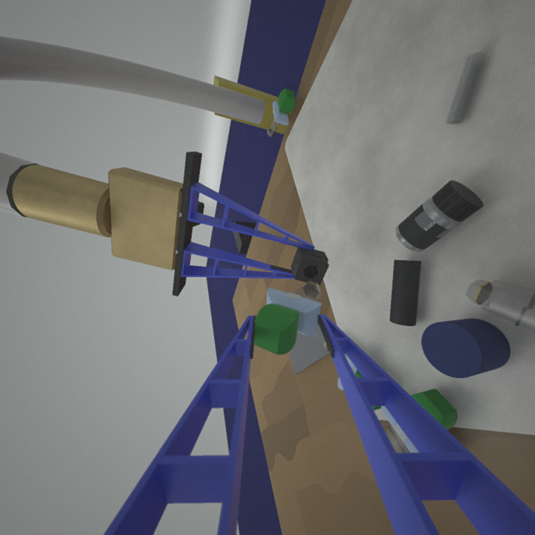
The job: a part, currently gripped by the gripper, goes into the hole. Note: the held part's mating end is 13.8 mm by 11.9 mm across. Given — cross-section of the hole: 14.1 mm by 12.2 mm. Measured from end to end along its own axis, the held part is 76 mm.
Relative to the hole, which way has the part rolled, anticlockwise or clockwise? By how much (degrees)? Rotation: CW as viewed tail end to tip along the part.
14° anticlockwise
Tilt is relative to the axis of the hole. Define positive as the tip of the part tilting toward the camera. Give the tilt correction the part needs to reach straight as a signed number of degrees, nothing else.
18
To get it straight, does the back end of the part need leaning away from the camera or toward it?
Away from the camera
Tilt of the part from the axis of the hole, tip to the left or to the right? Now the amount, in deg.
25° right
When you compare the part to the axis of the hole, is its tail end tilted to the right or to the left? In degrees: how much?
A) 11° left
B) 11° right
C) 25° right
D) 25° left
D
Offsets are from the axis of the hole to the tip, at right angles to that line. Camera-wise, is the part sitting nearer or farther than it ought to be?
farther
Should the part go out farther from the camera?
No
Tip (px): [313, 287]
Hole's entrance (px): [311, 272]
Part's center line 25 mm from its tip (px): [301, 300]
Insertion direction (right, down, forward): [0.01, -0.47, 0.88]
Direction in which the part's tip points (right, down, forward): [0.50, -0.30, 0.81]
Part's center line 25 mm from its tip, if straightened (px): [319, 306]
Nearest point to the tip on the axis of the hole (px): [315, 283]
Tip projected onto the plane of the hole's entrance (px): [310, 275]
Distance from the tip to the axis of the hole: 3.9 mm
